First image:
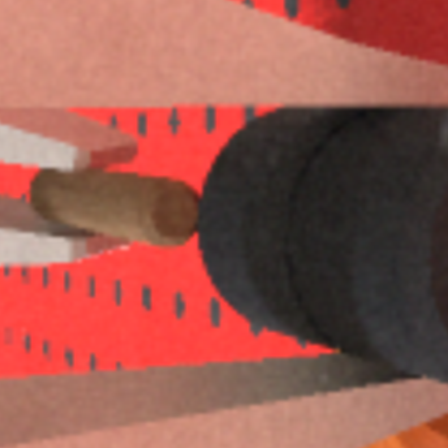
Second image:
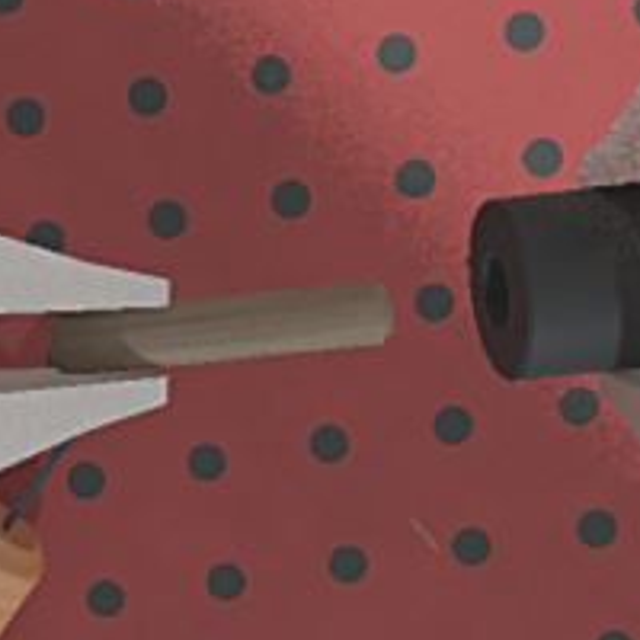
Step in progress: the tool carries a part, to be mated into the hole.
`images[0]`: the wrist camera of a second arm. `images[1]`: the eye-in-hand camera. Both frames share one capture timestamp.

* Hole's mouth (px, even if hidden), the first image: (299, 218)
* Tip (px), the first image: (174, 214)
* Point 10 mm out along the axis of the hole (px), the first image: (241, 210)
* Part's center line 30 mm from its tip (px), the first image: (55, 191)
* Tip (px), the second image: (387, 310)
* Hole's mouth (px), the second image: (495, 291)
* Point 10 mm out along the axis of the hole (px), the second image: (389, 303)
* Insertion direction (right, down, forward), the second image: [0.99, -0.11, -0.03]
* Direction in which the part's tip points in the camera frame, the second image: [0.99, -0.11, -0.04]
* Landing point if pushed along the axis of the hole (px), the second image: (515, 295)
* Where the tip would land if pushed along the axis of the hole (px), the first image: (236, 224)

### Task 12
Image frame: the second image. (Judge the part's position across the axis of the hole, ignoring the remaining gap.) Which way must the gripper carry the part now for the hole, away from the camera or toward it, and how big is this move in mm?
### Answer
Away from the camera, 5 mm.

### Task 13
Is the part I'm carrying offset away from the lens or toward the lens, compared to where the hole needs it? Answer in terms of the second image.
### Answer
It's offset toward the lens.

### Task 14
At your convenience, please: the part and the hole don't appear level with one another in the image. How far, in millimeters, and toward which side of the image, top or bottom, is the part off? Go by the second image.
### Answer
Toward the bottom, 1 mm

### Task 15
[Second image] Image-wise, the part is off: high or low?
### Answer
Low

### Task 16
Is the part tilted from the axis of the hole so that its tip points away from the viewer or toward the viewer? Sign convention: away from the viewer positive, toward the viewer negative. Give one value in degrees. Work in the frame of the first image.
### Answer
-1
